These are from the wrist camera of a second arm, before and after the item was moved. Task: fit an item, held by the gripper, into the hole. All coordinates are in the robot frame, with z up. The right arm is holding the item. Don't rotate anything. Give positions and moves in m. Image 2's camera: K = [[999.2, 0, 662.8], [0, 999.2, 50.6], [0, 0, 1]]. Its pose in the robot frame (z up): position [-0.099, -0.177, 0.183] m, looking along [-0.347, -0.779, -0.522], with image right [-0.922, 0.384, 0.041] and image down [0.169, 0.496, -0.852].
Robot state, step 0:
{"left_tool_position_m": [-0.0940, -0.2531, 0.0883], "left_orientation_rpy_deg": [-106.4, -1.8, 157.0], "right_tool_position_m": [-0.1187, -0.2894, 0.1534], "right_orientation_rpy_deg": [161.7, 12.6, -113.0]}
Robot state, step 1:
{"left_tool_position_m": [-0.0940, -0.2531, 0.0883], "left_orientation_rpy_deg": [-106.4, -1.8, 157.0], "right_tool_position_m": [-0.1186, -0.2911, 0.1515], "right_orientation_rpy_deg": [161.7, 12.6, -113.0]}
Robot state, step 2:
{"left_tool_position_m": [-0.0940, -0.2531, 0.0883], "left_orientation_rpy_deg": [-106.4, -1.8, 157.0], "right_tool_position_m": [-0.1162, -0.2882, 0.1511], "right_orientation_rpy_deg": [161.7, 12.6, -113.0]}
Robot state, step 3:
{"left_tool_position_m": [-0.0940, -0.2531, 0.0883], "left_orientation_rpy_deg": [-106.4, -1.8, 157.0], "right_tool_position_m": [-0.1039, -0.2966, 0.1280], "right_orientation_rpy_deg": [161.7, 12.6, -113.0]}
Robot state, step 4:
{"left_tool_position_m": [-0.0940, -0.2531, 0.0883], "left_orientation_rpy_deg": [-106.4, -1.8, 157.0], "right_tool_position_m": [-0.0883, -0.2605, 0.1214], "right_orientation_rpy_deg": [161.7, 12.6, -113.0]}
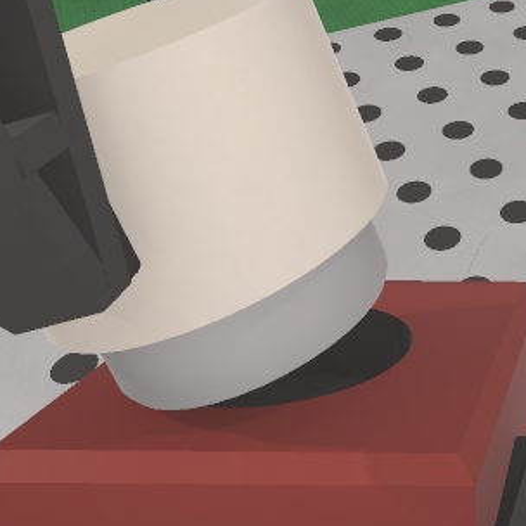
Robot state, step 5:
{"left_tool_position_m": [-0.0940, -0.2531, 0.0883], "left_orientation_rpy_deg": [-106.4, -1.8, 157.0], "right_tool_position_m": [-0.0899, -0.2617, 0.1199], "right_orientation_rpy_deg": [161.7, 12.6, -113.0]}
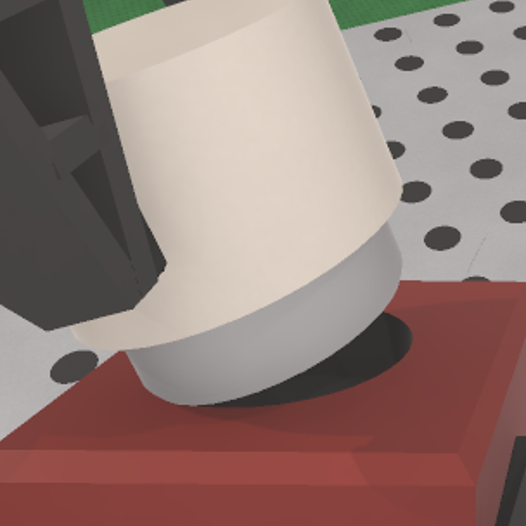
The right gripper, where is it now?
[-0.0899, -0.2617, 0.1199]
